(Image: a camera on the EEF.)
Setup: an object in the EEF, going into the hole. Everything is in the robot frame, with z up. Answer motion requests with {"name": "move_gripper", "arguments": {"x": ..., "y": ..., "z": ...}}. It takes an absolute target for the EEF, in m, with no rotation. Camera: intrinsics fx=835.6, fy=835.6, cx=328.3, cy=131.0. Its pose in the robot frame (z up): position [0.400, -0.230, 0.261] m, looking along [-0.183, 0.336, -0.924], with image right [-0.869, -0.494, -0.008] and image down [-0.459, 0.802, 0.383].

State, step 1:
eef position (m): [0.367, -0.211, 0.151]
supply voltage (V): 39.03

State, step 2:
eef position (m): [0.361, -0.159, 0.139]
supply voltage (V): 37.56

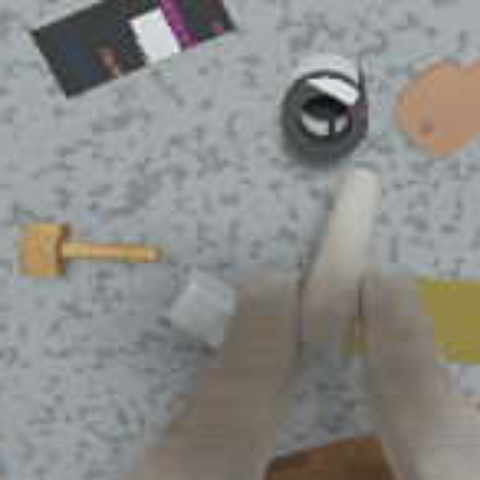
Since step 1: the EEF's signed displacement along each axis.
[-0.006, 0.052, -0.012]

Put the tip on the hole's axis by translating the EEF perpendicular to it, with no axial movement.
{"name": "move_gripper", "arguments": {"x": 0.375, "y": -0.162, "z": 0.139}}

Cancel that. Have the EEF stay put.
{"name": "move_gripper", "arguments": {"x": 0.361, "y": -0.159, "z": 0.139}}
